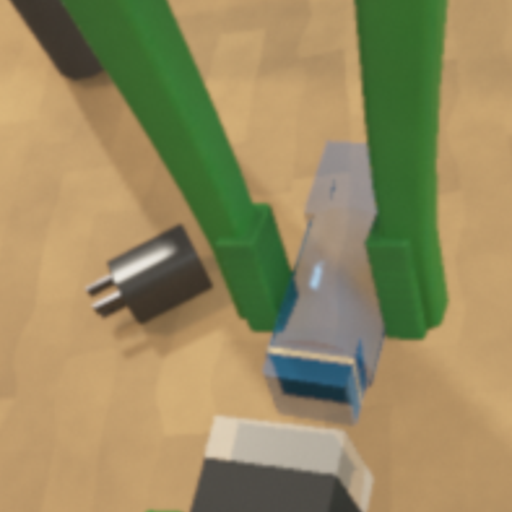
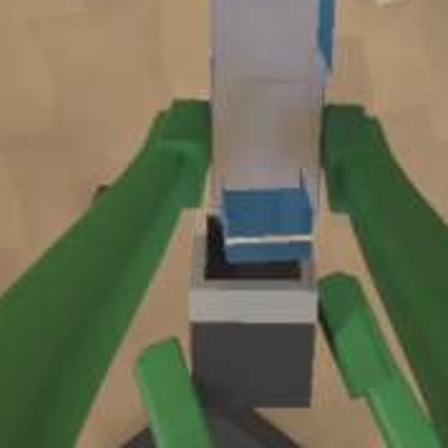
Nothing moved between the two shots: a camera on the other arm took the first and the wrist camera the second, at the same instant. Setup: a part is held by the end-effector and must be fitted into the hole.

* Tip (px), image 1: (309, 401)
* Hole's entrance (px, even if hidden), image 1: (297, 446)
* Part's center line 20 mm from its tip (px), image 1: (338, 302)
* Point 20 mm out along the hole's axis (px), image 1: (322, 340)
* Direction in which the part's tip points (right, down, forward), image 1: [-0.28, 0.88, -0.39]
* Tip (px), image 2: (264, 236)
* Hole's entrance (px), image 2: (252, 246)
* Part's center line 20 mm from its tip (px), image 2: (266, 135)
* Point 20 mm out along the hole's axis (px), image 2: (253, 157)
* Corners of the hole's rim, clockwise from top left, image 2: (209, 216), (293, 216), (299, 278), (206, 278)
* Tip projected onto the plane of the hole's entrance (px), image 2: (263, 264)
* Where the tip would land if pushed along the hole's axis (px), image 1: (301, 437)
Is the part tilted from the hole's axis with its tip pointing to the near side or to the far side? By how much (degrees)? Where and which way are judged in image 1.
Near side, 6°
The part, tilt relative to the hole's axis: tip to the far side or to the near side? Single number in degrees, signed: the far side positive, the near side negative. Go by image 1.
-6
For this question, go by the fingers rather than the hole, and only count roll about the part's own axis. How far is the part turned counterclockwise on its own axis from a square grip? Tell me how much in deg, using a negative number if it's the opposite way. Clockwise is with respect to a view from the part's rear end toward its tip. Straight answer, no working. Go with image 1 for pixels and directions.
8
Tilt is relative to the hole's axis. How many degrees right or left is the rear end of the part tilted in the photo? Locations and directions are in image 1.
2° right.
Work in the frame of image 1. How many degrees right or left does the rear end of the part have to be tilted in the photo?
2° left.
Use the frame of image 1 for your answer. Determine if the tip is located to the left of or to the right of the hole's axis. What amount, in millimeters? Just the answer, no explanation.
0 mm
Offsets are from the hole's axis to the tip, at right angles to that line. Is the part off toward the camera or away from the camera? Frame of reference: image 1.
toward the camera
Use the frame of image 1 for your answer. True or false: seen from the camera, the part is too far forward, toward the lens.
True
